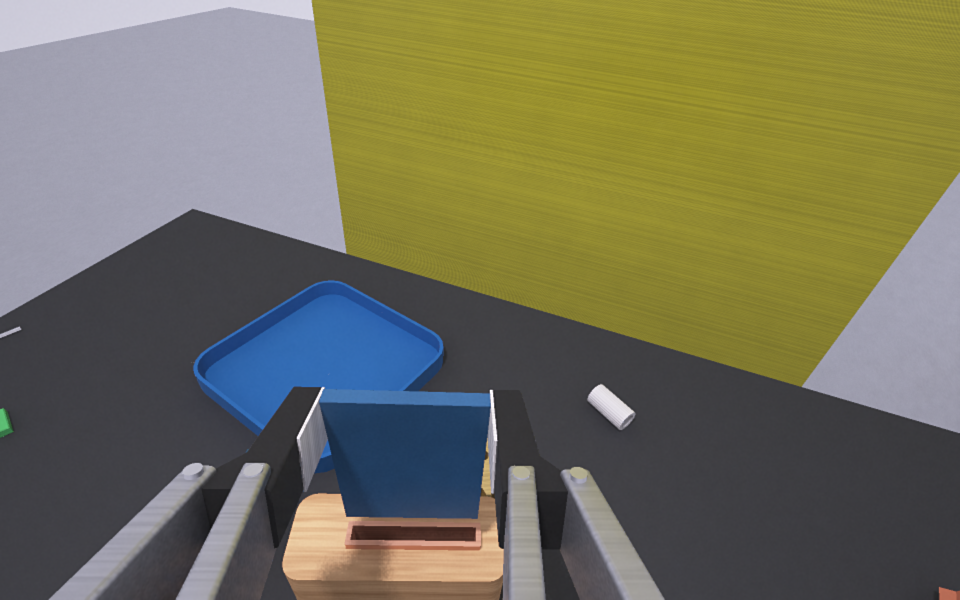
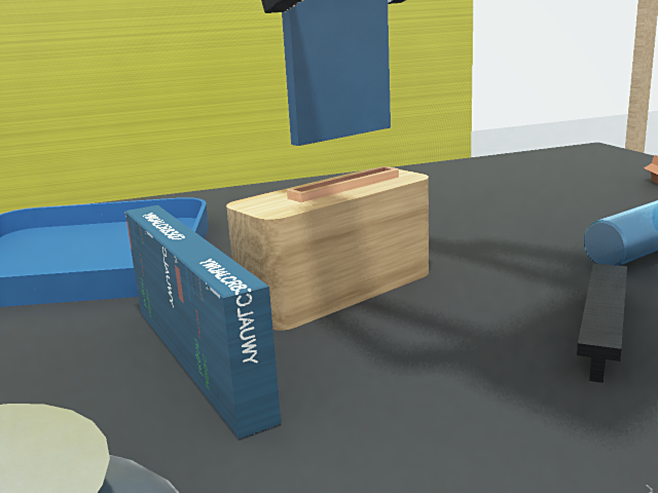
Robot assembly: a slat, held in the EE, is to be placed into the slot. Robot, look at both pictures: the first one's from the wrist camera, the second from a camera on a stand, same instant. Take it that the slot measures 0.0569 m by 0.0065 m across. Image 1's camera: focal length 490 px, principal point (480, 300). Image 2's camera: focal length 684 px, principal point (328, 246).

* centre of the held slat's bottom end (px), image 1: (412, 511)
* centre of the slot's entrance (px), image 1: (414, 533)
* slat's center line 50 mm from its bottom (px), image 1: (409, 445)
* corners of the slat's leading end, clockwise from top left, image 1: (348, 504), (477, 506), (477, 519), (346, 517)
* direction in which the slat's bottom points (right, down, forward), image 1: [-0.06, 0.77, 0.64]
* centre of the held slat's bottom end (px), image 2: (343, 136)
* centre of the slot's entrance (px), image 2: (345, 178)
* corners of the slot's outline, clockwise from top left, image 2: (292, 189), (383, 167), (392, 169), (301, 191)
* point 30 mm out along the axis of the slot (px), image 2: (342, 115)
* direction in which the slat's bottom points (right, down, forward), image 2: [0.05, 0.94, 0.32]
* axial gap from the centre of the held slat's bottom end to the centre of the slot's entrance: 0.0204 m
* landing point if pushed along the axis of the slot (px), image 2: (345, 178)
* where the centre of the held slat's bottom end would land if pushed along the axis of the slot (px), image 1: (414, 533)
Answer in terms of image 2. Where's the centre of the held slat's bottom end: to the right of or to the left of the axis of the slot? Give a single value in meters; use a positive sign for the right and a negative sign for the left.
0.0000
